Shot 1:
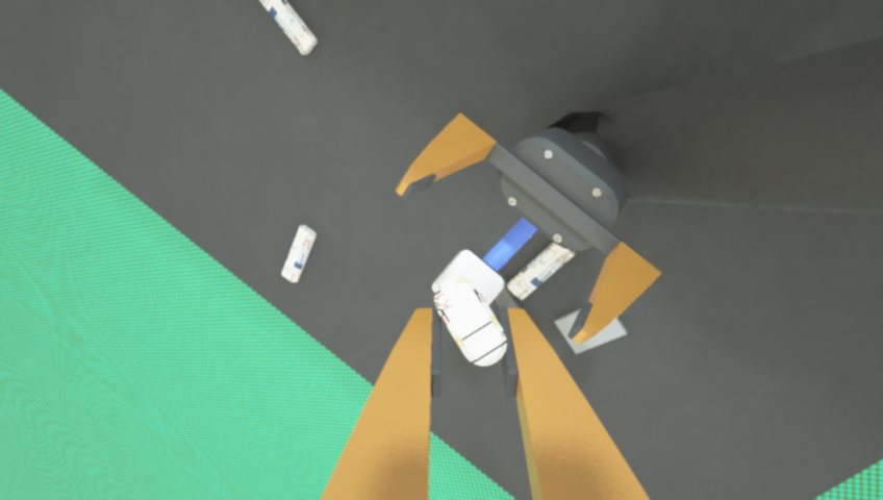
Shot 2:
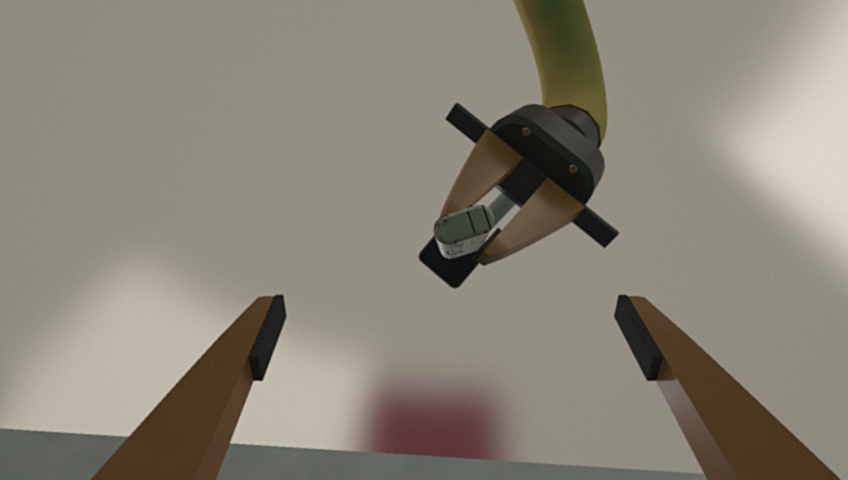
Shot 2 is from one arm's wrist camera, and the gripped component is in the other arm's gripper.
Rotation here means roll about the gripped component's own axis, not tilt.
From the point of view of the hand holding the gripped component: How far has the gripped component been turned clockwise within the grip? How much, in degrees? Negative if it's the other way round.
-32
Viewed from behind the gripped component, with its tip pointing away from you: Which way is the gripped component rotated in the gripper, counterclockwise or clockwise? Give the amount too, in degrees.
counterclockwise, 32°
